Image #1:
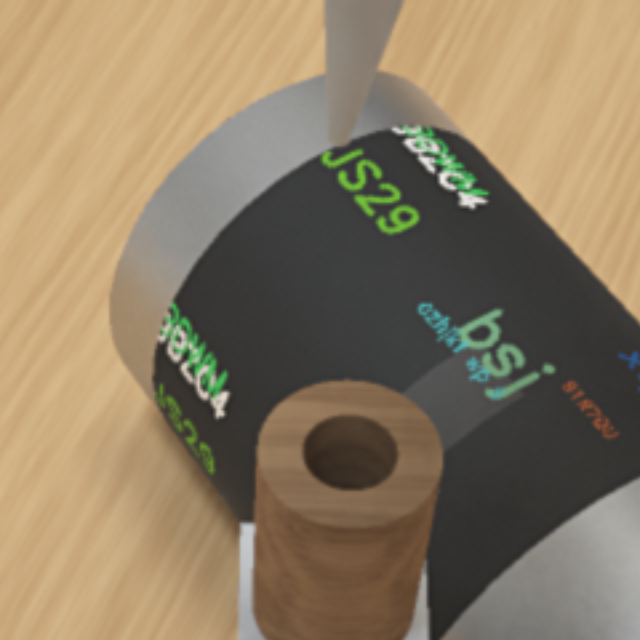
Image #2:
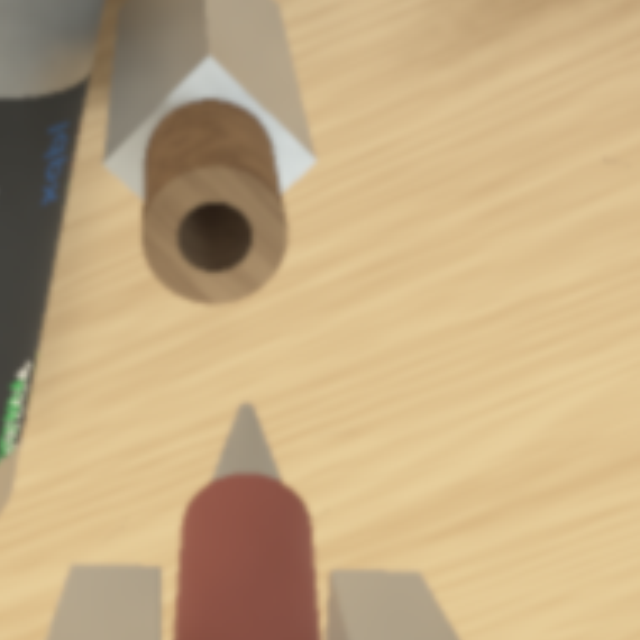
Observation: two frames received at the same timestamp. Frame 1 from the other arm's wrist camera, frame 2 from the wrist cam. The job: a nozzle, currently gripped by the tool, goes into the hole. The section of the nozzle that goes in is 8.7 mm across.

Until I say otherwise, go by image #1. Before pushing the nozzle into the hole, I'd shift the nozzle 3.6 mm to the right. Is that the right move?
No. Swing the nozzle's back end 4° to the left, pivoting on its tip. Then make that move, and push it straight in.
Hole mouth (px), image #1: [350, 452]
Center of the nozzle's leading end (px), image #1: [338, 138]
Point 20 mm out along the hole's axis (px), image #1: [366, 305]
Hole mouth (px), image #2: [214, 237]
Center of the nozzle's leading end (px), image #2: [246, 410]
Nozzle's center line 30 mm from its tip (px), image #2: [246, 566]
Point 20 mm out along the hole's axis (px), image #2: [219, 309]
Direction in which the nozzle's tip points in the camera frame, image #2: [0.04, -0.48, 0.88]
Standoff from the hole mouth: 37.6 mm
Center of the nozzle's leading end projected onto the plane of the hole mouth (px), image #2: [232, 259]
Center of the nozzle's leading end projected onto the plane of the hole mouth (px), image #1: [312, 447]
